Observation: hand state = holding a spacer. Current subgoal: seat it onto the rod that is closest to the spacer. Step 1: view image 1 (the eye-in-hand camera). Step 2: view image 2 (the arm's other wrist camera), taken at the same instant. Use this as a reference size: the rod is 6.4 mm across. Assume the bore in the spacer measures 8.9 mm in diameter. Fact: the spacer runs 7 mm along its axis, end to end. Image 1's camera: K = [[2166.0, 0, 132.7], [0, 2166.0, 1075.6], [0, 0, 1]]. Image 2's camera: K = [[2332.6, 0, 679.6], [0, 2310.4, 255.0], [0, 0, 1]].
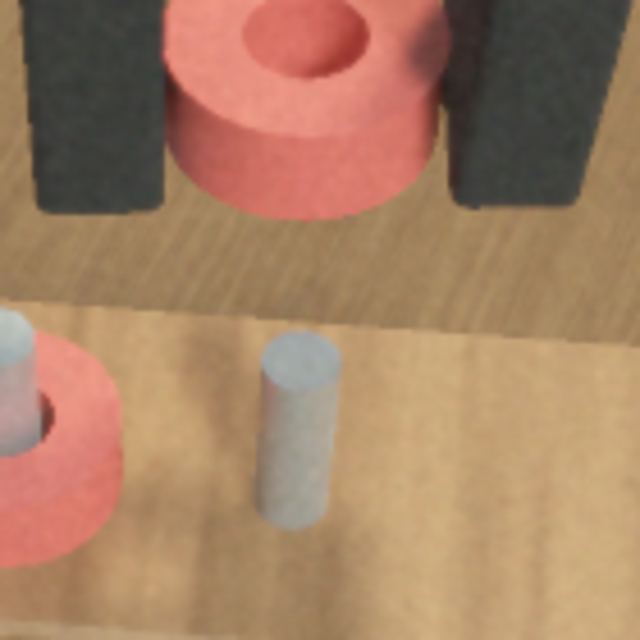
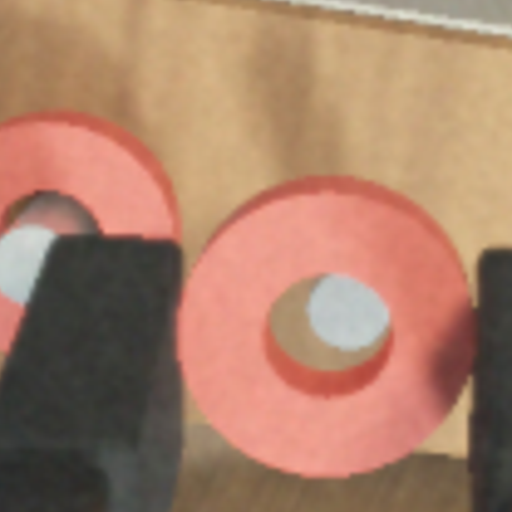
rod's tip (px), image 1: (301, 361)
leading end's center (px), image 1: (299, 124)
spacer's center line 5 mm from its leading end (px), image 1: (304, 65)
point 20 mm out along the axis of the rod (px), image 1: (318, 155)
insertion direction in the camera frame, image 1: [0.01, 0.44, 0.90]
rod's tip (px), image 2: (349, 309)
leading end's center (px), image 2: (330, 311)
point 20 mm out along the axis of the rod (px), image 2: (344, 375)
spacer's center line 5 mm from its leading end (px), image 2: (329, 327)
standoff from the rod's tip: 1.89 cm
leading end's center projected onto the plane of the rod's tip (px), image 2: (336, 255)
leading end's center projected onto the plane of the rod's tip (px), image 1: (286, 319)
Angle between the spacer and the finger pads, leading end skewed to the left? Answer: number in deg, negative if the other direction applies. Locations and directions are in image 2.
0
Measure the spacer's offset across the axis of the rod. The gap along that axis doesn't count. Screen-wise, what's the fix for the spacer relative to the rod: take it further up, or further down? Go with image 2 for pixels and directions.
Take it further down on the screen.
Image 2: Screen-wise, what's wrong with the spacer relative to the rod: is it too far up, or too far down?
It's too far up on the screen.
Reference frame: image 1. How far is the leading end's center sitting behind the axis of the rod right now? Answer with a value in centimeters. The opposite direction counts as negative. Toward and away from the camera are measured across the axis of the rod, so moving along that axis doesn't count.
0.43
